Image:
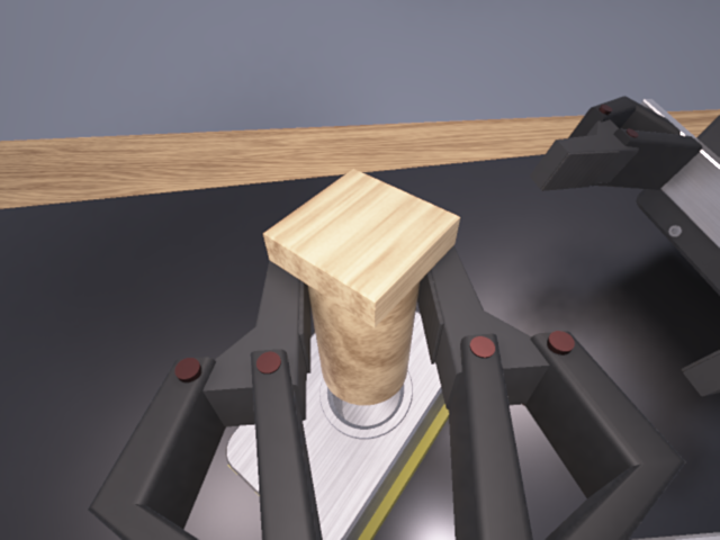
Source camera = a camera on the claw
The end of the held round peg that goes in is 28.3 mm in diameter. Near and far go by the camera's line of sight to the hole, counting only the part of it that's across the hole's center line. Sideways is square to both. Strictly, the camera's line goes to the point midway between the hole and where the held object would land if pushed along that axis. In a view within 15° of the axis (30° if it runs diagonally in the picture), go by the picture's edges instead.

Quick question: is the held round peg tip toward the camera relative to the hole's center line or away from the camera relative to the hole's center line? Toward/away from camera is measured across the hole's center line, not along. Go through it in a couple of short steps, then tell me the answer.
Tip at (364, 368), hole at (365, 389)
Gap along the axis ≈ 46.6 mm
Pushed straight in, it lands at (382, 407)
Its miss has a component of 24.1 px toward the camera
Scale that way ≈ 2.3 px/mm
Offset = 24.1 / 2.3 = 10.5 mm
So: toward
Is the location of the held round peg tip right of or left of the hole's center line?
right
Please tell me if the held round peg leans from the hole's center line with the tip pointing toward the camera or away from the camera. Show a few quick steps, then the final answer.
Tip at (364, 368)
50 mm back along its center line: (363, 263)
If it were straight, that would be at (329, 292)
The difference has a component of 14.1 px away from the camera
At about 3.47 px/mm, that's 14.1 / 3.47 = 4.1 mm
Its top leans asin(4.1 / 50) = 5° that way, so its tip points toward the camera
So: toward
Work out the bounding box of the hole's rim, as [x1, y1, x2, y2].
[331, 356, 399, 424]
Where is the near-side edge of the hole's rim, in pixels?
(380, 420)
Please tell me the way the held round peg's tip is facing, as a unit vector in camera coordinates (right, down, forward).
[0.03, 0.67, 0.74]
